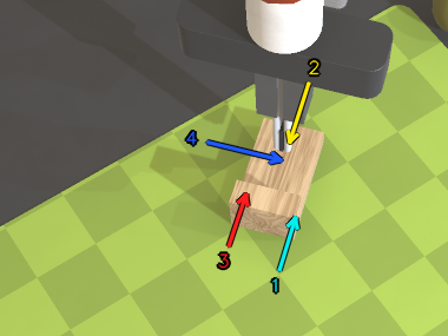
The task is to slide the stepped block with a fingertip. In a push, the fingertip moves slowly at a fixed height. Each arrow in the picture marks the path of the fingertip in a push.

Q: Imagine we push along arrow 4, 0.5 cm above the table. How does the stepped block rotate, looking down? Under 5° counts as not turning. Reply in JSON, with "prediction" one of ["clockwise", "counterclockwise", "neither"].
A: {"prediction": "clockwise"}
